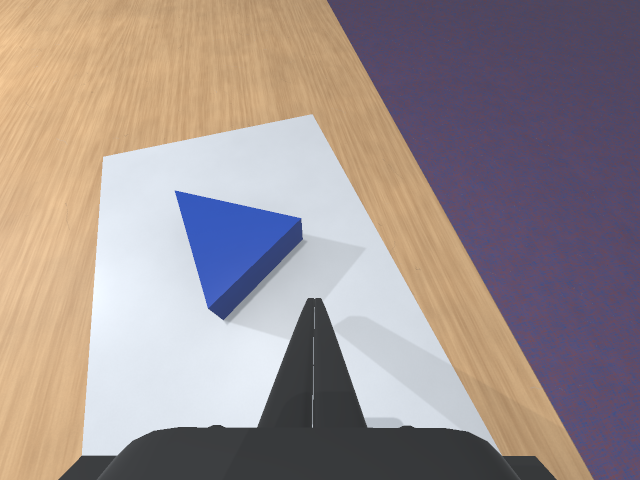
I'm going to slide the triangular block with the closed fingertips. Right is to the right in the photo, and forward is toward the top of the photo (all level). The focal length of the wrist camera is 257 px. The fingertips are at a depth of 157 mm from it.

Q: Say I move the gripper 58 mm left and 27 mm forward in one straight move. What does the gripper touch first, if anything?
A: The triangular block

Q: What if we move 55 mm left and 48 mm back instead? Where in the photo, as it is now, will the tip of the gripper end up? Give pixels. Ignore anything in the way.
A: (206, 400)

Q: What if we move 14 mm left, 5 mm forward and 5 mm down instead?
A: (292, 302)

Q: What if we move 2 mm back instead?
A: (314, 310)

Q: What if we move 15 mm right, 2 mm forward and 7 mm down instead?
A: (338, 308)
